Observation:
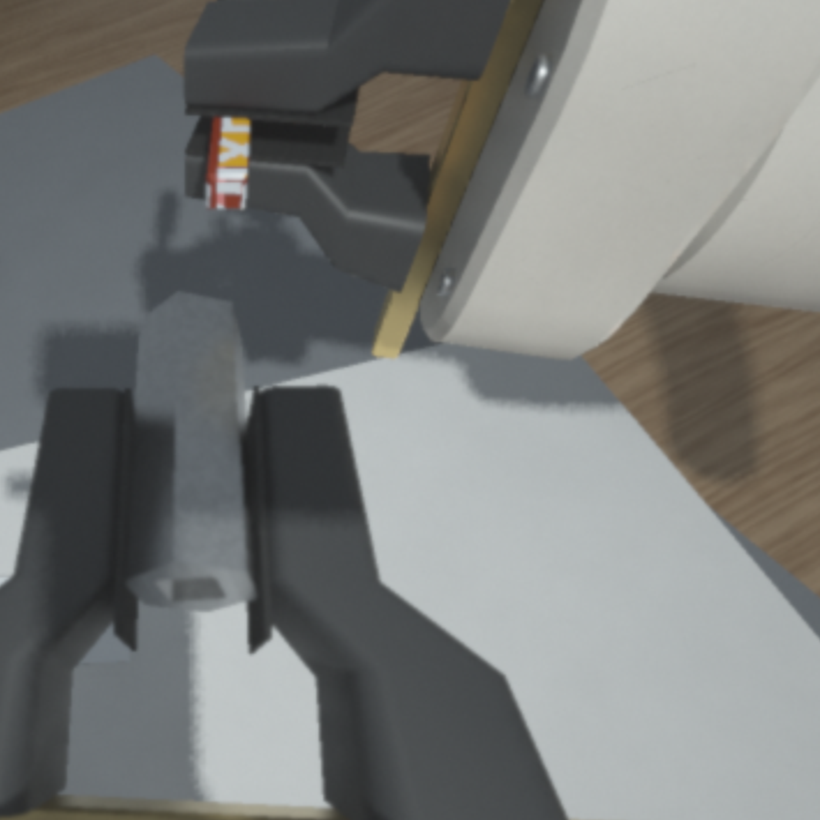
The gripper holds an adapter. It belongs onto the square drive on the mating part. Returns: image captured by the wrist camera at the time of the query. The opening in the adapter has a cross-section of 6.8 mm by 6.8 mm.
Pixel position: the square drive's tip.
(225, 194)
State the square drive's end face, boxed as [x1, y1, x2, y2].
[209, 179, 243, 209]
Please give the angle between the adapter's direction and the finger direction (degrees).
11 deg
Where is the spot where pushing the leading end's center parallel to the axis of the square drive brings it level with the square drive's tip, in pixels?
(202, 225)
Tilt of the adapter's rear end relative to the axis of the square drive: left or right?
Right
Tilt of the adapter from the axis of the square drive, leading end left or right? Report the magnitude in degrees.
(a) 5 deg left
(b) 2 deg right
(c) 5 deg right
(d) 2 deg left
a
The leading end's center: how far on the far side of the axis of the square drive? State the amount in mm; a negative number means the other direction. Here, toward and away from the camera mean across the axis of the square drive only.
+6.0
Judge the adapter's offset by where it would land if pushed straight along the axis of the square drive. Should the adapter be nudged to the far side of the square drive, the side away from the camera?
No
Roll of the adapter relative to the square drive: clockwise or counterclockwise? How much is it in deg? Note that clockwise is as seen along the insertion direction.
Counterclockwise, 14 deg
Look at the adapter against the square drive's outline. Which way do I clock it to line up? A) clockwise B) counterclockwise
A
